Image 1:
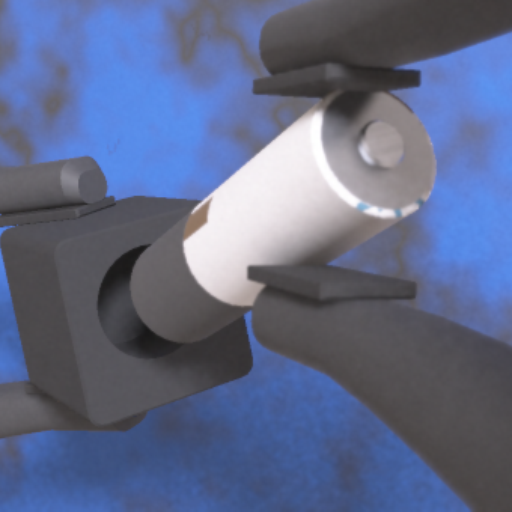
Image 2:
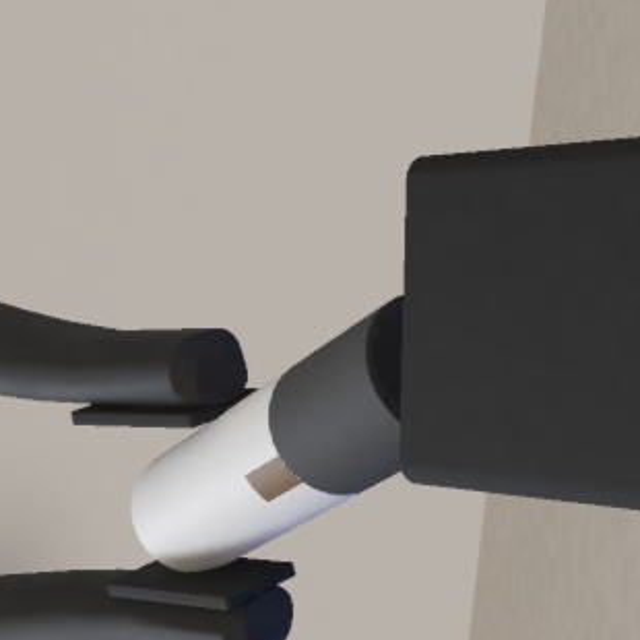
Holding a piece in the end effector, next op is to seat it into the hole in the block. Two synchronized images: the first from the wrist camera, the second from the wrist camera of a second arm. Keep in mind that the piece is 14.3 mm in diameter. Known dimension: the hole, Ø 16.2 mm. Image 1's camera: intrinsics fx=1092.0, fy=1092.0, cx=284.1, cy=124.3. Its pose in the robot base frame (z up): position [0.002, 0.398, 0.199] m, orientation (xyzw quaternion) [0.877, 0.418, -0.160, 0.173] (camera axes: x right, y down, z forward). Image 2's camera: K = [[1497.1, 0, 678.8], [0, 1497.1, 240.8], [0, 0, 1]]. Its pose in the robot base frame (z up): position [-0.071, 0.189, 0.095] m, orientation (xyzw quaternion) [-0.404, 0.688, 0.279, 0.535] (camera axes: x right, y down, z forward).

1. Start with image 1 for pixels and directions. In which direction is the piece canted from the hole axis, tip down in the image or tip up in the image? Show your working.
Tip at (179, 290)
50 mm back along its center line: (377, 147)
If it were straight, that would be at (389, 345)
The difference has a component of 188.7 px up in the image
At about 10.43 px/mm, that's 188.7 / 10.43 = 18.1 mm
Its back end leans asin(18.1 / 50) = 21° that way, so its tip points down in the image
Answer: down
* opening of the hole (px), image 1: (152, 301)
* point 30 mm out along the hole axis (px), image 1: (246, 329)
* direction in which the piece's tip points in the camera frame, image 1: [-0.46, 0.40, 0.79]
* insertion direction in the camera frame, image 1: [-0.48, 0.03, 0.88]
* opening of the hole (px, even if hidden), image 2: (508, 339)
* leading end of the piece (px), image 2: (436, 363)
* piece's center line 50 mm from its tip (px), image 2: (191, 511)
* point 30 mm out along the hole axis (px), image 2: (296, 334)
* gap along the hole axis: 9.9 mm
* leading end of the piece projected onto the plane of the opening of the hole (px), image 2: (512, 367)
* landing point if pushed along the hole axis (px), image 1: (152, 283)
